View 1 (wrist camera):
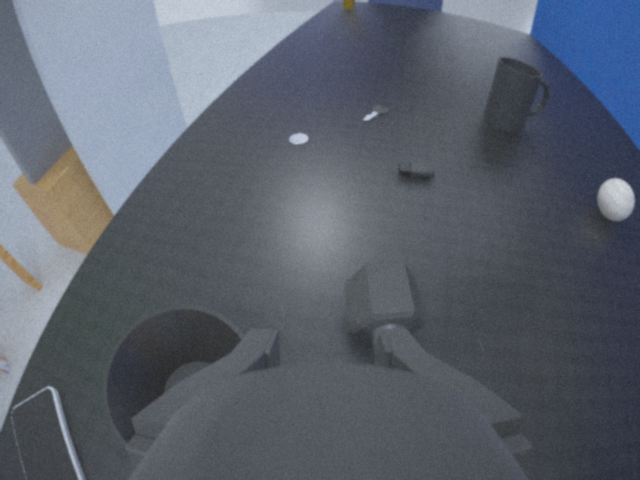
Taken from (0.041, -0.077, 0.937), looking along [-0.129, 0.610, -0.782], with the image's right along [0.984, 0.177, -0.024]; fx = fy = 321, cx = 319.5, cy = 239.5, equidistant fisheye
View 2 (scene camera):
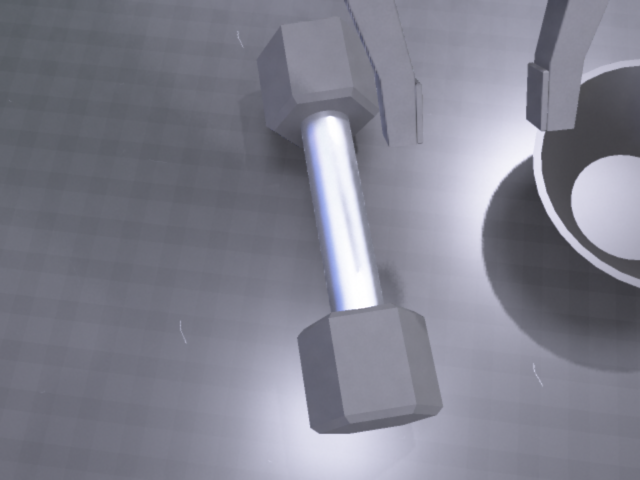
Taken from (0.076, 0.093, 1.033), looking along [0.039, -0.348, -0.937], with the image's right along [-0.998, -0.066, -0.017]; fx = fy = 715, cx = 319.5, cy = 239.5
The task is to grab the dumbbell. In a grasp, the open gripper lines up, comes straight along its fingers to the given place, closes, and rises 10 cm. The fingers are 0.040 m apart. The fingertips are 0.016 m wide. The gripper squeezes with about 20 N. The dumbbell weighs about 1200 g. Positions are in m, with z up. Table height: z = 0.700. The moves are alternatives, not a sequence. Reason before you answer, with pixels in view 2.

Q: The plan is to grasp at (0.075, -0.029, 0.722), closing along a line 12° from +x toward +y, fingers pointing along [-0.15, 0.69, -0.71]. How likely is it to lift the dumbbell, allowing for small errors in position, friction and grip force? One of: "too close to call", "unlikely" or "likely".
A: Open fingertips: (307, 233) and (392, 221)
Their height above the table: 0.022 m
Way in: clear.
The fingers overlap it by 0.027 m from their tips.
Width at the pads: 0.023 m
Once gripped, the pads press on it head-on.
Weight: about 1200 g
Center of mass: (341, 216)
The pads can hold that.
Answer: likely

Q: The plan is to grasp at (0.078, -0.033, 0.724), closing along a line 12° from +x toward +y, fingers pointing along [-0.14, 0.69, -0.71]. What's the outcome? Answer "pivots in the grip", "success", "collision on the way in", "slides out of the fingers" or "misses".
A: Open fingertips: (300, 223) and (385, 212)
Their height above the table: 0.024 m
Way in: clear.
The fingers overlap it by 0.025 m from their tips.
Width at the pads: 0.023 m
Once gripped, the pads press on it head-on.
Weight: about 1200 g
Center of mass: (341, 216)
The pads can hold that.
Answer: success
